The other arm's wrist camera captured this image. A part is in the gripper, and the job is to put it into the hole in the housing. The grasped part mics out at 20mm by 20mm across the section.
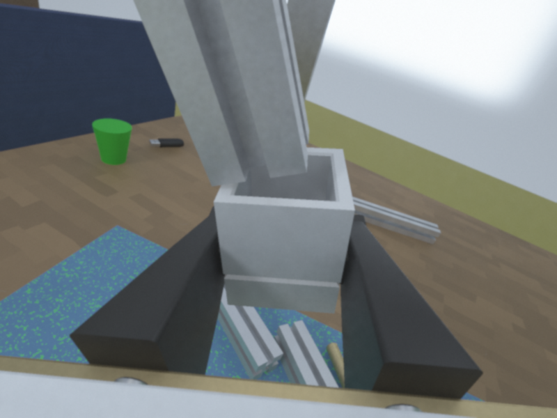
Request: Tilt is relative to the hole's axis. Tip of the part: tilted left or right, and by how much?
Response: Right by 14°
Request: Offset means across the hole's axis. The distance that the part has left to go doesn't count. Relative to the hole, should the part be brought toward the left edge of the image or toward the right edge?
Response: It should be brought toward the right edge.
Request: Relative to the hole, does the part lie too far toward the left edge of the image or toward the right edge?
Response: It lies too far toward the left edge.
